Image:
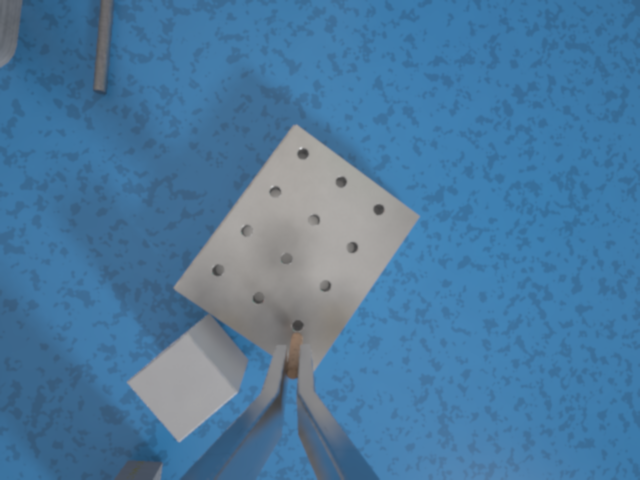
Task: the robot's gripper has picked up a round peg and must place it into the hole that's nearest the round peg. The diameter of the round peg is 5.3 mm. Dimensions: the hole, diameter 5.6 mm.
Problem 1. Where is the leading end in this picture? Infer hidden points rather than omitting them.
(297, 337)
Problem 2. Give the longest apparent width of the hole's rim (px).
12 px
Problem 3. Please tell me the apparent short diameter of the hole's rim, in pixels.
11 px
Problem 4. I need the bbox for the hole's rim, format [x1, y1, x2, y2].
[292, 320, 303, 331]
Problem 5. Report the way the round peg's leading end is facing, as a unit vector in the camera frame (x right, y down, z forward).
[-0.02, -0.14, 0.99]
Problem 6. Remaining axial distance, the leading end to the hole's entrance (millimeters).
Unclear from nearly end-on: roughly 0 to 12 mm. A look from the side would settle it.
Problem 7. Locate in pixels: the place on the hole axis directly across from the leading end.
(298, 327)
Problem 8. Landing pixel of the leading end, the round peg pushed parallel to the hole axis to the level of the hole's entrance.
(296, 335)
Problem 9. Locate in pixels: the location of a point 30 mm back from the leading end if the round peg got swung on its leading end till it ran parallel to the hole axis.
(300, 357)
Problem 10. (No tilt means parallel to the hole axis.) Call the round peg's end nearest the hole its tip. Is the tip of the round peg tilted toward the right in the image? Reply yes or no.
yes
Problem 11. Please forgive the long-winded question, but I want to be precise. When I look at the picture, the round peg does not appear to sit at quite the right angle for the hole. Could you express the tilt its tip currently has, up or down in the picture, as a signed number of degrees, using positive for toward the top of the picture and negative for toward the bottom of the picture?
+10°
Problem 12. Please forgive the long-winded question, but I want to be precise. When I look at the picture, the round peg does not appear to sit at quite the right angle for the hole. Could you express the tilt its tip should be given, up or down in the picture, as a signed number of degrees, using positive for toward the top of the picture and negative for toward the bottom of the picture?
-10°
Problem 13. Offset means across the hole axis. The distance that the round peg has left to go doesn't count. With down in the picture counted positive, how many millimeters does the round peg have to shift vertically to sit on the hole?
-4.6 mm
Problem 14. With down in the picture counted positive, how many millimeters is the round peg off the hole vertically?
4.6 mm
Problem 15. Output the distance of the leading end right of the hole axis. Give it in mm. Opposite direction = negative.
-0.5
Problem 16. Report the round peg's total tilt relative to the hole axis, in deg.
11°
